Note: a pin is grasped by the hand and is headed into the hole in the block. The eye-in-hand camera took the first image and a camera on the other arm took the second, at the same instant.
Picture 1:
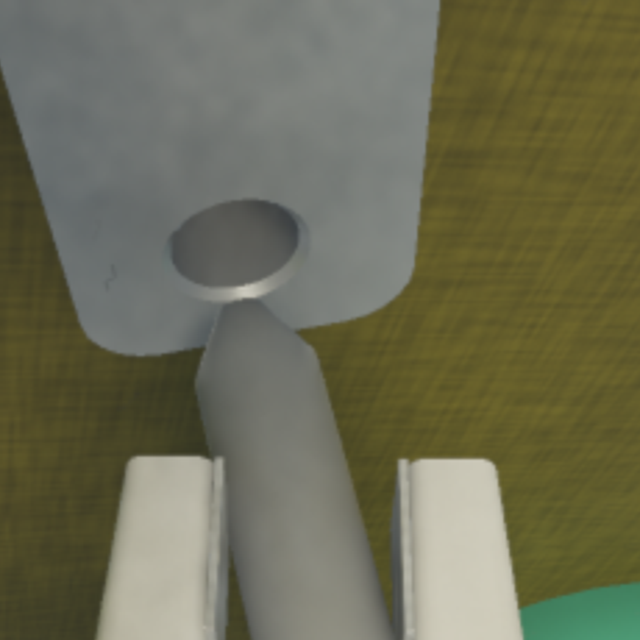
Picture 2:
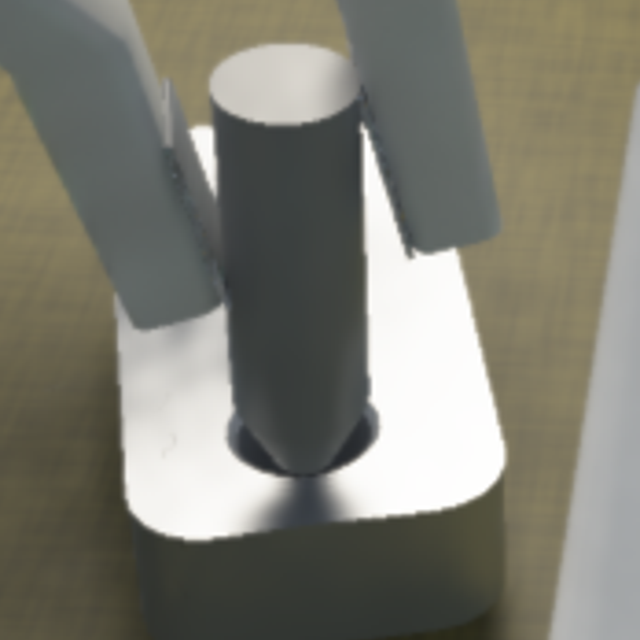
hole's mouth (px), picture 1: (237, 253)
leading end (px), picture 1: (241, 313)
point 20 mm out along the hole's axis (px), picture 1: (272, 406)
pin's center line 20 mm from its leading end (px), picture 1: (279, 465)
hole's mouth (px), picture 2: (303, 428)
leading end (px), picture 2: (305, 456)
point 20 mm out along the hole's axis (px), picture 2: (291, 275)
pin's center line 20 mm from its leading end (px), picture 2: (297, 303)
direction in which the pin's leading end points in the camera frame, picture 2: [-0.10, 0.81, 0.58]
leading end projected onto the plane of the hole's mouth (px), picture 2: (306, 473)
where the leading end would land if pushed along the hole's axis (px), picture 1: (238, 297)
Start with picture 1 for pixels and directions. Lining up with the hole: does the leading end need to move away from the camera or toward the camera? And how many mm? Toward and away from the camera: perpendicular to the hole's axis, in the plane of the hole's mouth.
toward, 7.4 mm
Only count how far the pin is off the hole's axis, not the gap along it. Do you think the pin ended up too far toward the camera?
No
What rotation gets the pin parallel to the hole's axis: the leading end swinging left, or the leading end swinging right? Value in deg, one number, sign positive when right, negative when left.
1
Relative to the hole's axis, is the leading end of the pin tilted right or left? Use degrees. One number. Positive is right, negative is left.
-1
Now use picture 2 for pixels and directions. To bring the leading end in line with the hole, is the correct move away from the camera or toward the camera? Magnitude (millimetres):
away, 7.5 mm
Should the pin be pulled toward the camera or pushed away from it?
pushed
